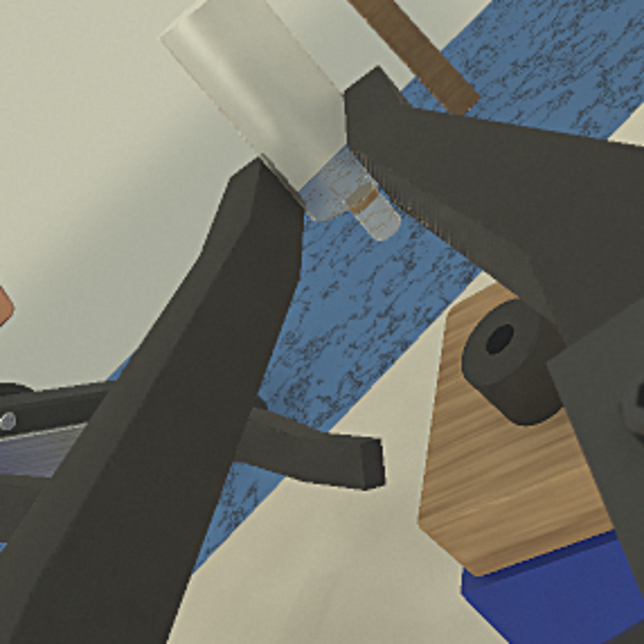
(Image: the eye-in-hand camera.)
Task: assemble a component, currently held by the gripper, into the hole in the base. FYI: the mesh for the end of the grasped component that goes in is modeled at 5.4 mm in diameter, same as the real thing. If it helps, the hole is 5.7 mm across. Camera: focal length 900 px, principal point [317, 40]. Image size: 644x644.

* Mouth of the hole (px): [499, 338]
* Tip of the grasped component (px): [389, 230]
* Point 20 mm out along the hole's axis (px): [414, 257]
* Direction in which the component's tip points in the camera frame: [0.62, 0.76, 0.17]
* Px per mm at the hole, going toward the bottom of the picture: 6.3
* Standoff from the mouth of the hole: 24.8 mm
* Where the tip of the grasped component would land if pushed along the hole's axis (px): [492, 329]
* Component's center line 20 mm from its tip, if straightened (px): [300, 145]
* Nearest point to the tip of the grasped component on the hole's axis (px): [393, 237]
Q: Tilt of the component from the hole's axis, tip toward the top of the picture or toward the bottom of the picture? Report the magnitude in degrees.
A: 6 deg down
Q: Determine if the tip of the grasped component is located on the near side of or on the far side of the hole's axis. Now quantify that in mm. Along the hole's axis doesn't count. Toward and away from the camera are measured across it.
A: 3.2 mm to the far side
